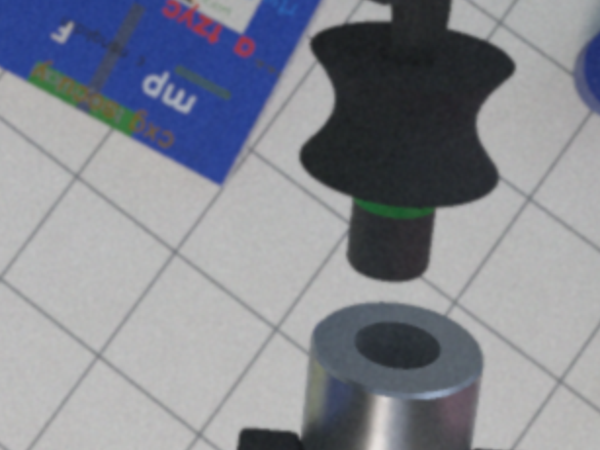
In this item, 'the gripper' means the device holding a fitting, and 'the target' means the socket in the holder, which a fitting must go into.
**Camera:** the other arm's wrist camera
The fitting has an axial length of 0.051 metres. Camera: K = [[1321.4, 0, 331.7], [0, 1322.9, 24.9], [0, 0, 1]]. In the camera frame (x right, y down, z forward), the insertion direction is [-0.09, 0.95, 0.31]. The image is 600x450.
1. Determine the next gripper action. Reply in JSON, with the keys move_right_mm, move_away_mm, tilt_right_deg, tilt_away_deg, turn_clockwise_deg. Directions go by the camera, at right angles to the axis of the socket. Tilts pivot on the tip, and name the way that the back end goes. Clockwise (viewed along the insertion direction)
{"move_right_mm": 2.0, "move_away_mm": 4.7, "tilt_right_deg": 0, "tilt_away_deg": 0, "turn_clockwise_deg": 0}
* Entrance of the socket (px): (397, 344)
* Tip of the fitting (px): (387, 262)
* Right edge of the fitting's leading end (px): (428, 268)
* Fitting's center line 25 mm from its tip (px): (417, 10)
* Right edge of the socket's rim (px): (440, 350)
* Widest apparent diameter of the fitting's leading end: 83 px
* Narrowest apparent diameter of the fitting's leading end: 39 px
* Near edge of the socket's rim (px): (394, 368)
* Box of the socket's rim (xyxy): [354, 321, 440, 369]
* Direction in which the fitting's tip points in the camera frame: [-0.09, 0.95, 0.31]
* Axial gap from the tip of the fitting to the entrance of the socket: 11.4 mm
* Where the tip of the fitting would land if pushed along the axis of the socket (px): (374, 367)
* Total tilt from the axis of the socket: 0.0 degrees
